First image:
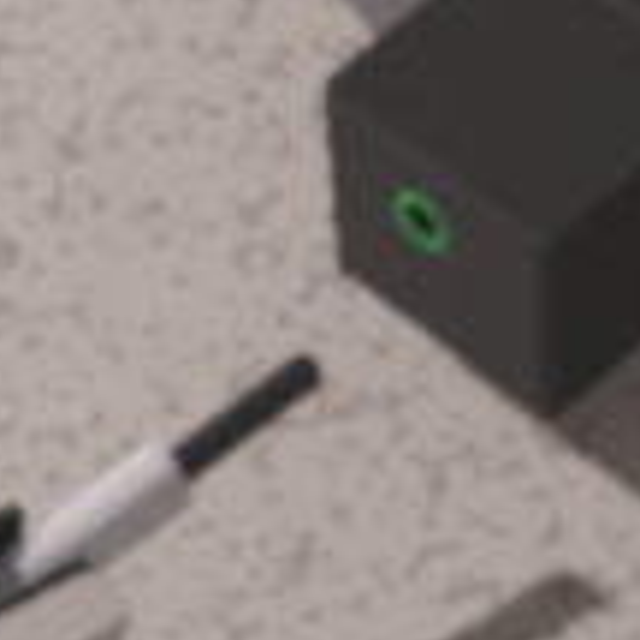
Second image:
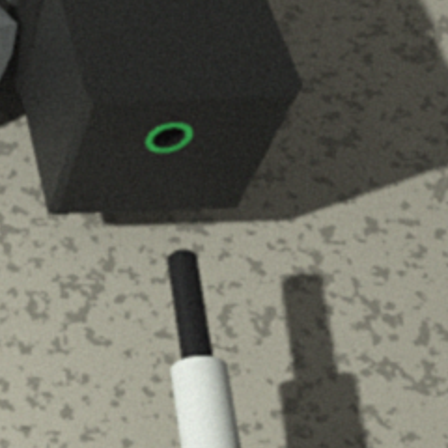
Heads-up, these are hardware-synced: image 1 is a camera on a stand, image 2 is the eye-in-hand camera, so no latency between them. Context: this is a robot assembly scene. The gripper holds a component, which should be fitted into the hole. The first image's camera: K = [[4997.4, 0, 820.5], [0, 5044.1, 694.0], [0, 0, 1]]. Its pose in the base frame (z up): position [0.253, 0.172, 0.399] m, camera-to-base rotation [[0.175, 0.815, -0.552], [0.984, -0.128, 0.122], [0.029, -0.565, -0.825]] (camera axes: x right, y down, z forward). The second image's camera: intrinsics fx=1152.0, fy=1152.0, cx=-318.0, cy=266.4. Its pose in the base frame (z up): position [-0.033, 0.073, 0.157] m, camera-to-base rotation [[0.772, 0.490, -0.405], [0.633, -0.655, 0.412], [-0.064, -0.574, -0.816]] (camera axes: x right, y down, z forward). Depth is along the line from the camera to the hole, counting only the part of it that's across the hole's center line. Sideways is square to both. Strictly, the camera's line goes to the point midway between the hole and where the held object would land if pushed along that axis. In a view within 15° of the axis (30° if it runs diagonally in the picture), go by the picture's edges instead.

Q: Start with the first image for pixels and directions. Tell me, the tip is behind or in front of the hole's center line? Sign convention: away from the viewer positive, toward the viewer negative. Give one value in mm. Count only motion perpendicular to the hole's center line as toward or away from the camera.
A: +6.3

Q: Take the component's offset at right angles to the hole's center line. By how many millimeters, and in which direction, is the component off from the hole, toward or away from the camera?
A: 6.3 mm away from the camera

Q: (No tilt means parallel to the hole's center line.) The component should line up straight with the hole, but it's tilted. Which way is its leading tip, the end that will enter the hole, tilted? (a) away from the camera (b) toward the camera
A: b

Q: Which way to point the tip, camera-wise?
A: Away from the camera.

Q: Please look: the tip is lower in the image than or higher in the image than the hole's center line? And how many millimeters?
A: 3.8 mm lower

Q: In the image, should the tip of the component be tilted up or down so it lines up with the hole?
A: up

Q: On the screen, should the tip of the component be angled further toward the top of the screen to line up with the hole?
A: Yes
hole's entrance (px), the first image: (421, 221)
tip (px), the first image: (314, 364)
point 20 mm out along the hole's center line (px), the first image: (275, 344)
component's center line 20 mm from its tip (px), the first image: (153, 486)
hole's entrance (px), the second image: (169, 137)
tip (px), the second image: (181, 254)
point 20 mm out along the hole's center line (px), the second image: (204, 249)
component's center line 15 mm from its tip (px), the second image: (195, 348)
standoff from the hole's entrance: 15.5 mm
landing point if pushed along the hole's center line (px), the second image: (156, 170)
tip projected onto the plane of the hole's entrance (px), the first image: (425, 270)

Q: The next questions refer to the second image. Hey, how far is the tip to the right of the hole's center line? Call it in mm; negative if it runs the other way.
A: -3.0

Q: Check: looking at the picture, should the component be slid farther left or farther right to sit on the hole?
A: Farther right
